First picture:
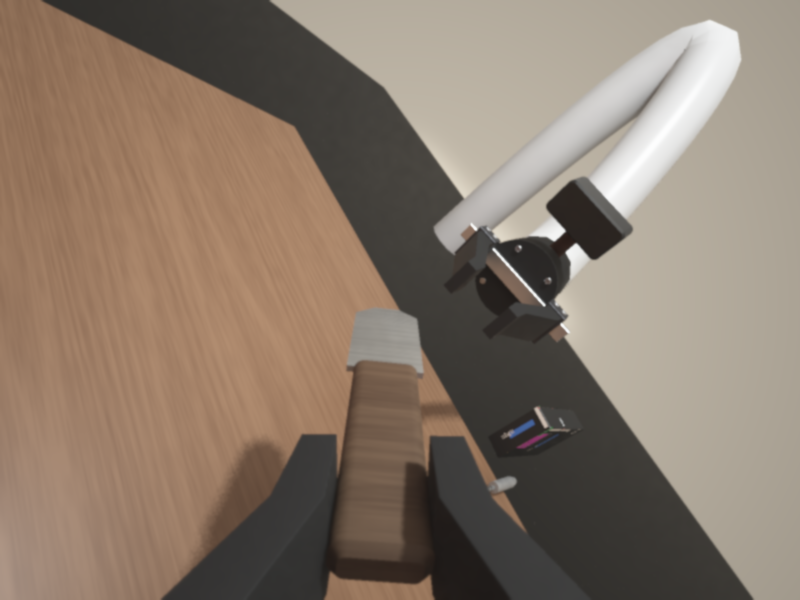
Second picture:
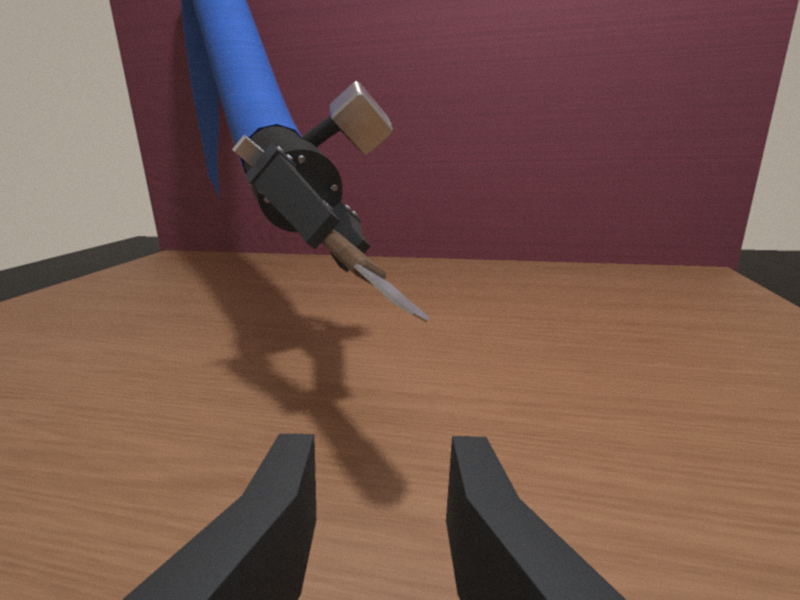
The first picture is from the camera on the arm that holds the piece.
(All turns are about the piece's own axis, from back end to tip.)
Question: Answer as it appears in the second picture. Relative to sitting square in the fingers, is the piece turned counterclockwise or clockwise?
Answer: Counterclockwise
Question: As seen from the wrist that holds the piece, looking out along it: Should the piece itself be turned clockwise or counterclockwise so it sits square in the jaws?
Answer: Counterclockwise
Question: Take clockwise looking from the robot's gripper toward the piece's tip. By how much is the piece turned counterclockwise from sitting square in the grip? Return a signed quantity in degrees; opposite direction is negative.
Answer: -6
